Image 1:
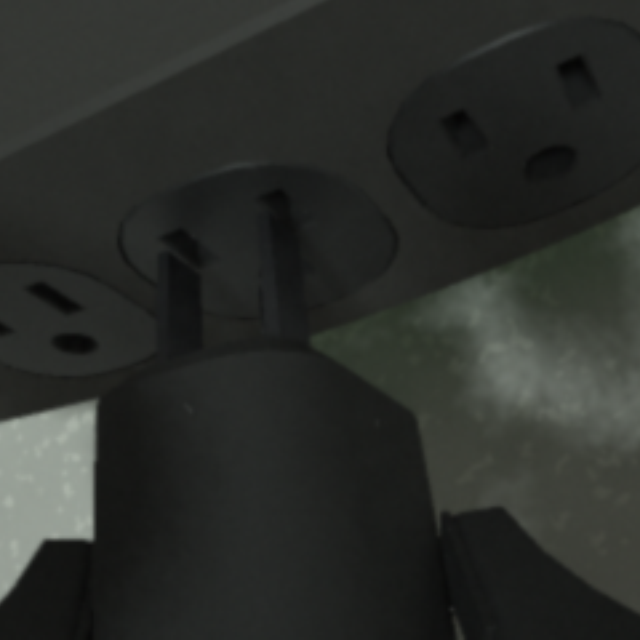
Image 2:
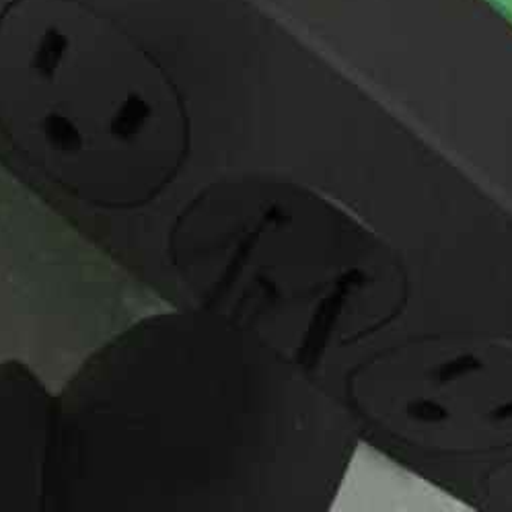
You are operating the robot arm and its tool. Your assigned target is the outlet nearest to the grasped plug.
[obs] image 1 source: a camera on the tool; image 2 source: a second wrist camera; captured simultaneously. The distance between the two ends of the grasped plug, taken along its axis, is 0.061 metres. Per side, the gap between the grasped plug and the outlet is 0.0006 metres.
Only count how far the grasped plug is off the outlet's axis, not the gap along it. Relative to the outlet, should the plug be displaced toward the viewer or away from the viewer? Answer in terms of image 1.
Away from the viewer
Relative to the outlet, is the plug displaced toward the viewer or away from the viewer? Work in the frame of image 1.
Toward the viewer
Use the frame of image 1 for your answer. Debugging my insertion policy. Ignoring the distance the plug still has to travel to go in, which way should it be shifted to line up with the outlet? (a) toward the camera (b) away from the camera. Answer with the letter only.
b
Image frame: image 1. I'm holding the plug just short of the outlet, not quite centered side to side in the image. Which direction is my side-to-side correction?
Rightward.
